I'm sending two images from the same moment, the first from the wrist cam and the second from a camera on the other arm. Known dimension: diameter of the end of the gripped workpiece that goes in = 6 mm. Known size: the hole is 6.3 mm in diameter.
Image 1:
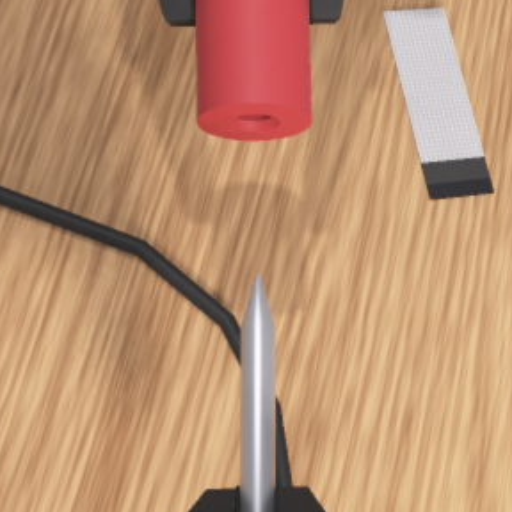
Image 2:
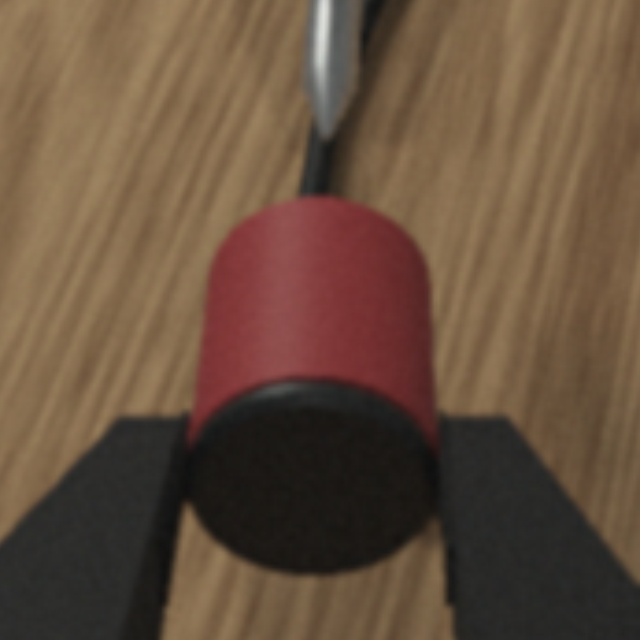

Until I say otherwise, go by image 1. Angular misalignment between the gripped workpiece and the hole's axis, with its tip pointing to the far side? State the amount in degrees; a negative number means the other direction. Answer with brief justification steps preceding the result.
If it were straight, the gripped workpiece would be seen about 80° from end-on
It's seen about 76° from end-on
Its back end leans 80 - 76 = 4° to the near side, so its tip points to the far side
Final answer: 4

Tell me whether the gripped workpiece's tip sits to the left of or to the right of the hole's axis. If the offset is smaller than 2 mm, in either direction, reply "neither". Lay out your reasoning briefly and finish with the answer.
Tip at (258, 275), hole at (254, 123)
Gap along the axis ≈ 26.8 mm
Pushed straight in, it lands at (255, 126)
Its miss has a component of 0.7 px right
Scale that way ≈ 5.67 px/mm
Offset = 0.7 / 5.67 = 0.1 mm
Final answer: neither
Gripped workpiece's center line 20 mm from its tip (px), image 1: (257, 389)
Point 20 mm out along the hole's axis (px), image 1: (256, 235)
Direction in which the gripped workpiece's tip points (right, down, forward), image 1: [-0.01, -0.99, 0.17]
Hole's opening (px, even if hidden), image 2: (319, 289)
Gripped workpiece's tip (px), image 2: (325, 137)
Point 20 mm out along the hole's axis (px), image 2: (324, 161)
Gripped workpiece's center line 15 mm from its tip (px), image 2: (331, 50)
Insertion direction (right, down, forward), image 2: [0.00, 0.57, -0.82]
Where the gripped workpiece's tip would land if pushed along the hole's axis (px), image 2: (319, 303)

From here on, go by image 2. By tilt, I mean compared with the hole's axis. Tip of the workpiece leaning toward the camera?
No

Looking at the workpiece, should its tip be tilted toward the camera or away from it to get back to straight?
toward

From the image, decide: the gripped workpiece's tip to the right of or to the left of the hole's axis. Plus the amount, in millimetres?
0.0 mm
